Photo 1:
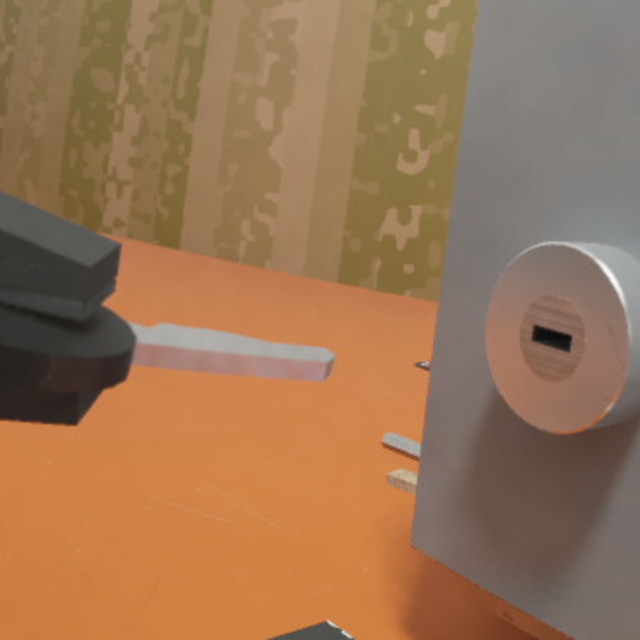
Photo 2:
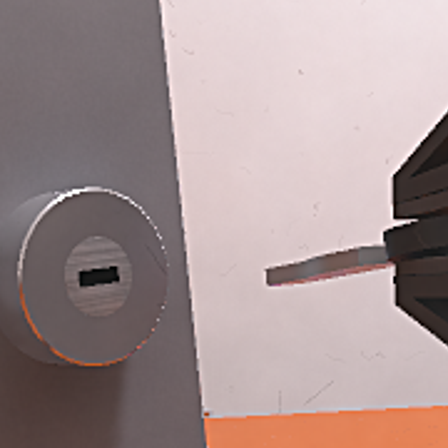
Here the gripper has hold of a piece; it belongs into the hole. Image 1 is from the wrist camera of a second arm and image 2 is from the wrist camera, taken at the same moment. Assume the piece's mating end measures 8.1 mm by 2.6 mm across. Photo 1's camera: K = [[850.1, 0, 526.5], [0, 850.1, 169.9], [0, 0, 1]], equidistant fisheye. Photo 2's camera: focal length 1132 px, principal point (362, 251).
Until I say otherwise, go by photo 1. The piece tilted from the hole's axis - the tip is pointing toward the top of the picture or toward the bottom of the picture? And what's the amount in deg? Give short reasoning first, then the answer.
Tip at (327, 361)
30 mm back along its center line: (103, 337)
If it were straight, that would be at (100, 368)
The difference has a component of 30.8 px toward the top of the picture
At about 9.37 px/mm, that's 30.8 / 9.37 = 3.3 mm
Its back end leans asin(3.3 / 30) = 6° that way, so its tip points toward the bottom of the picture
Answer: down, 6 deg
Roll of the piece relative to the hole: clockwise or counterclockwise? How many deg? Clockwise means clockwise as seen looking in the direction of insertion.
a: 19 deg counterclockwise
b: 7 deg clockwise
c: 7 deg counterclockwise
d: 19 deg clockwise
b
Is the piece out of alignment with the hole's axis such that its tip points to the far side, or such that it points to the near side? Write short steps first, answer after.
If it were straight, the piece would be seen about 56° from end-on
It's seen about 55° from end-on
Its back end leans 56 - 55 = 1° to the near side, so its tip points to the far side
Answer: far side
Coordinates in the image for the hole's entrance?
(551, 338)
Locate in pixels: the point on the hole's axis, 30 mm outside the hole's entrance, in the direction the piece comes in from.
(406, 347)
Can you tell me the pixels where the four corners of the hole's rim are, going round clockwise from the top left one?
(533, 324), (572, 335), (570, 353), (531, 341)
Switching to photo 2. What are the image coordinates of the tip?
(272, 277)
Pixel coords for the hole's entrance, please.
(98, 276)
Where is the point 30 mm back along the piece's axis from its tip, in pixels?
(423, 247)
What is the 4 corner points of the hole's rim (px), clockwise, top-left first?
(77, 271), (117, 265), (119, 282), (79, 288)
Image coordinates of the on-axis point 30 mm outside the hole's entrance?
(209, 273)
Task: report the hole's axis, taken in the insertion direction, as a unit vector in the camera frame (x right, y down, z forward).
[-0.74, 0.03, 0.67]
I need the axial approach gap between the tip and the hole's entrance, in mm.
43.3 mm
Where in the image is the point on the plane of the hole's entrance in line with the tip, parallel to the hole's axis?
(103, 282)
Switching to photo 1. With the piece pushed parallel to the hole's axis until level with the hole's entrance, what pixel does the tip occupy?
(554, 345)
